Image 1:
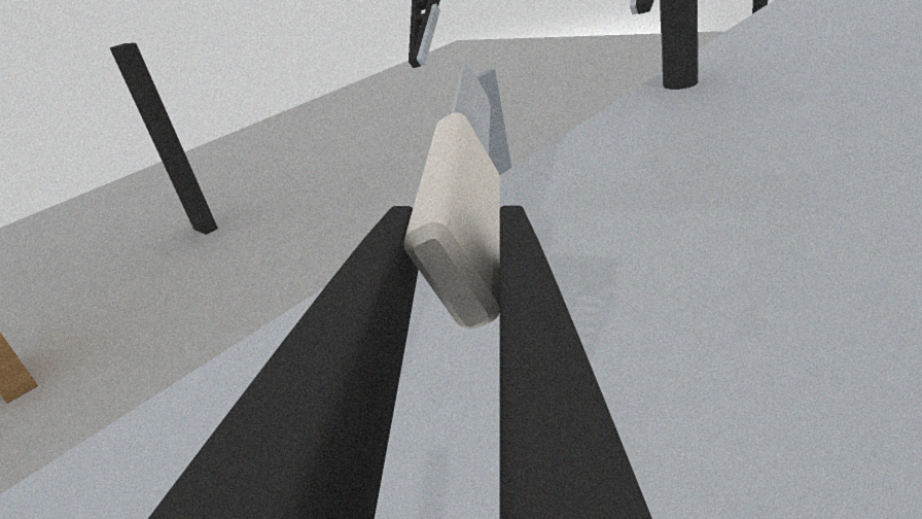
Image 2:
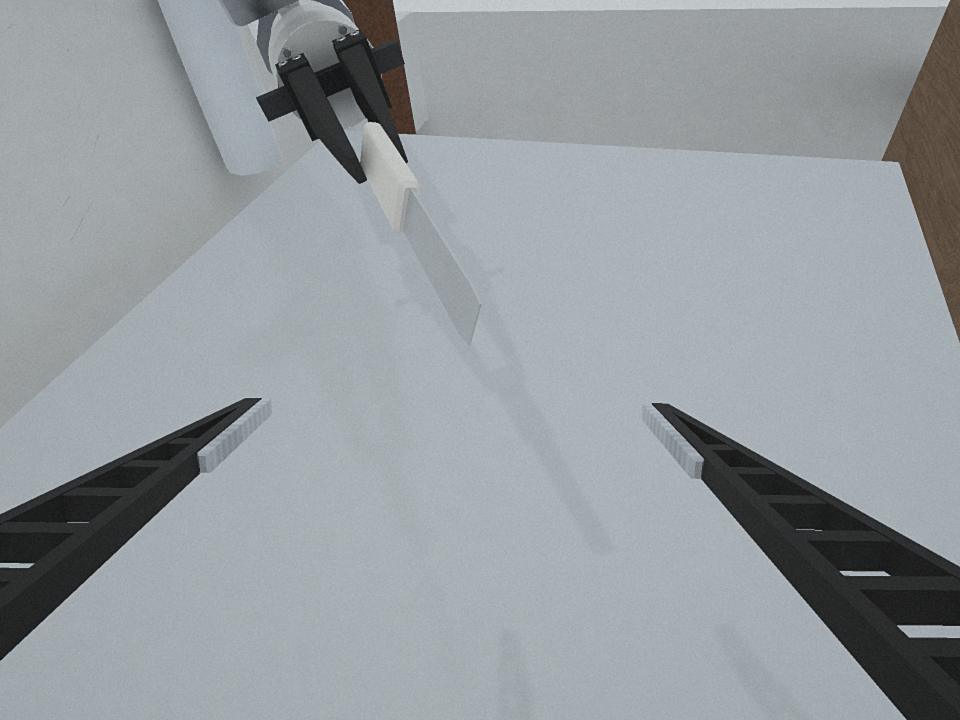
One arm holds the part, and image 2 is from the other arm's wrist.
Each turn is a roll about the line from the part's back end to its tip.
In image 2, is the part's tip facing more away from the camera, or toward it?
toward

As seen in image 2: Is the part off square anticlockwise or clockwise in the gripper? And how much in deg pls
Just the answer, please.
clockwise, 29°
